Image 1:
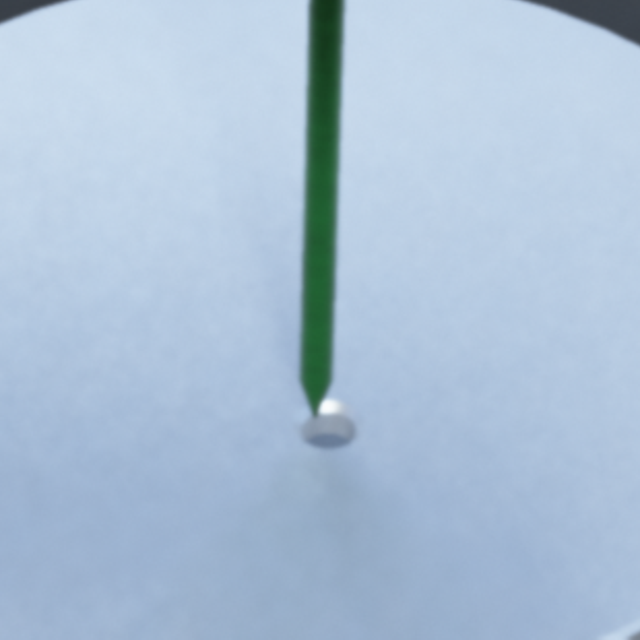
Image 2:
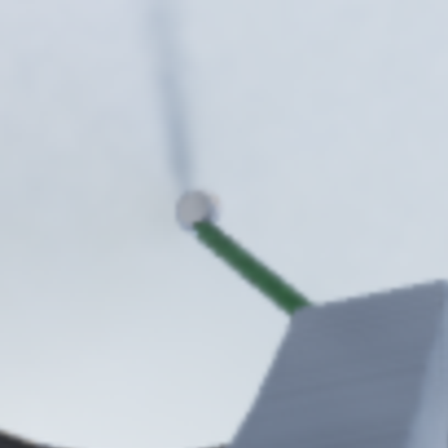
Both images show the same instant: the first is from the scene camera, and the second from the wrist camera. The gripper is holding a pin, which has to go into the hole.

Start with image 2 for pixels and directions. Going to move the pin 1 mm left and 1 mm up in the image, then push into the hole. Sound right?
Not yet. That move goes the wrong way. Shift the pin 1 mm right and 1 mm up in the image. Then slide it straight in.
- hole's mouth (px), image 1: (328, 424)
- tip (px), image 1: (315, 415)
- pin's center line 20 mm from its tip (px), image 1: (322, 152)
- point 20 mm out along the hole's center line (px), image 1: (332, 156)
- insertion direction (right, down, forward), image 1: [-0.06, 0.80, 0.59]
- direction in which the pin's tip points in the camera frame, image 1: [-0.08, 0.78, 0.62]
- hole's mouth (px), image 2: (198, 211)
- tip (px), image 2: (194, 222)
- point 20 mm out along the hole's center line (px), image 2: (282, 272)
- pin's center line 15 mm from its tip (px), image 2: (257, 274)
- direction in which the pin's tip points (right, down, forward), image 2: [-0.48, -0.34, 0.81]
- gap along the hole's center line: 1 mm
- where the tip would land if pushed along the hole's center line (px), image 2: (189, 219)
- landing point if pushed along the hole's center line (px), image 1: (314, 432)
